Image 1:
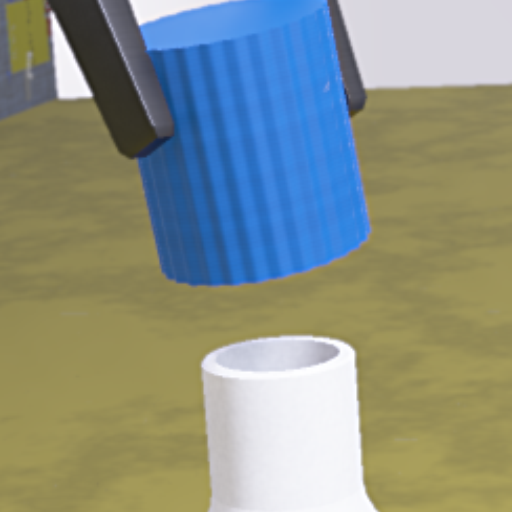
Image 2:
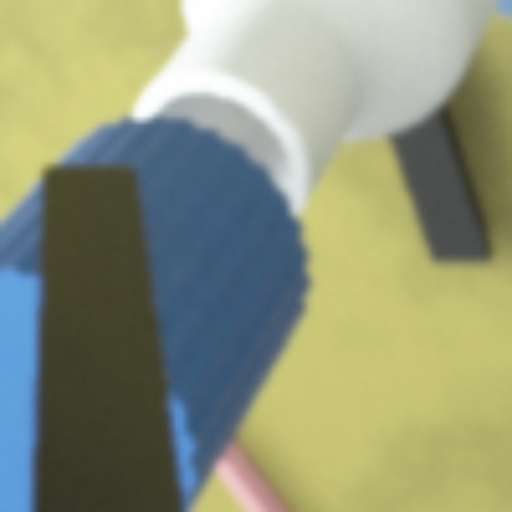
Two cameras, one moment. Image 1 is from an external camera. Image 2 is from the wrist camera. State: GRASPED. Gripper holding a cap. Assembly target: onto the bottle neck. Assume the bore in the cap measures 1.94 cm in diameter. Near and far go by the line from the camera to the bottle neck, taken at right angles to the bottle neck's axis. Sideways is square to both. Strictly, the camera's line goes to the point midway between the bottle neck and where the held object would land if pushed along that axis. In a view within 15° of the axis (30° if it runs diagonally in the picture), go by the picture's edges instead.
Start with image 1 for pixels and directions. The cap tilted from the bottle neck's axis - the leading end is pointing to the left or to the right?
right
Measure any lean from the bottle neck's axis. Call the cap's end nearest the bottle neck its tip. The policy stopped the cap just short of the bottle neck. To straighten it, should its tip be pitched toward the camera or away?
Its tip should be pitched toward the camera.
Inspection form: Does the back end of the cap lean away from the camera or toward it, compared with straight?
The back end leans 5° toward the camera.
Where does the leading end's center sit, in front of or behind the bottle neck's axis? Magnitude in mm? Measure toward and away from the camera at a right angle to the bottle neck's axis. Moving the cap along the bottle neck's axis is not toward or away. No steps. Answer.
behind, 1.2 mm
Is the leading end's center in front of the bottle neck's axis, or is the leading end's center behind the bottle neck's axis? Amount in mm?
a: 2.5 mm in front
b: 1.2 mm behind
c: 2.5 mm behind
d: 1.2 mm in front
b
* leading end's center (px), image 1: (265, 248)
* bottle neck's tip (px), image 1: (277, 355)
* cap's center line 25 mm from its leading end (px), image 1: (224, 45)
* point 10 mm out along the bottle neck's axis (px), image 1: (271, 273)
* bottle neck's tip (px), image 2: (218, 157)
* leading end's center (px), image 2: (176, 244)
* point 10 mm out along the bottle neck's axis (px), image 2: (176, 218)
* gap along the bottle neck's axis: 12.8 mm
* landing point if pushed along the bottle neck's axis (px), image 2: (230, 164)
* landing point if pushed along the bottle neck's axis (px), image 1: (273, 353)
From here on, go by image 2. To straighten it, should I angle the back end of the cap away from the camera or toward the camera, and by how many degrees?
Away from the camera, 8 degrees
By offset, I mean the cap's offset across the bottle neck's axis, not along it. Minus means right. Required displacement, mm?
1.3 mm
